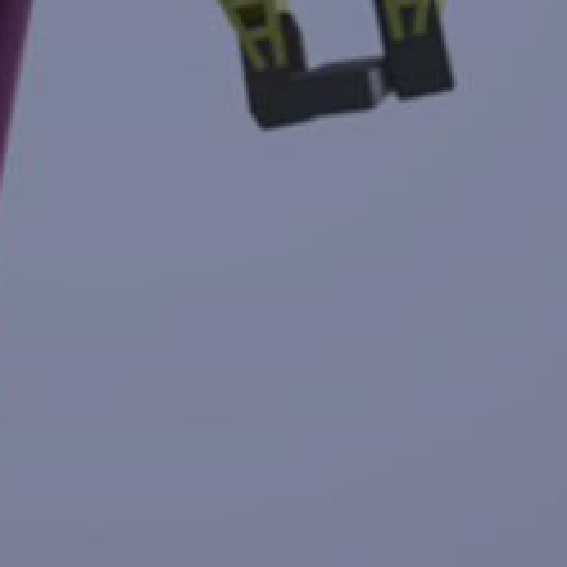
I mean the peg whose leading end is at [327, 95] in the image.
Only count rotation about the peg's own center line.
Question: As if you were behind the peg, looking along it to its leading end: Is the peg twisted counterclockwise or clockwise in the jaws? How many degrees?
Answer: counterclockwise, 5°
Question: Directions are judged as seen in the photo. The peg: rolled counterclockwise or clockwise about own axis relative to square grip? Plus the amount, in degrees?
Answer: clockwise, 5°
